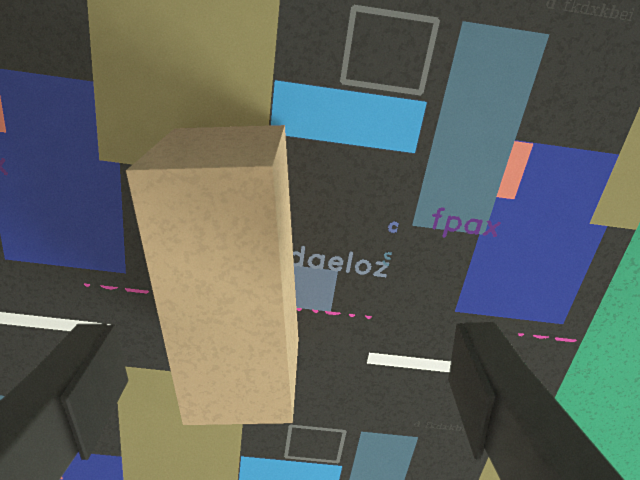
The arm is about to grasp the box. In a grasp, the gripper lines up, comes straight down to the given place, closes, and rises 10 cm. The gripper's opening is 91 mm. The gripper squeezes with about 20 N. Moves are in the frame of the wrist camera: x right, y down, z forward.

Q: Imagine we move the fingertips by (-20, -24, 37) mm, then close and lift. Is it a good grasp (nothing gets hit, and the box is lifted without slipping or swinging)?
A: Yes
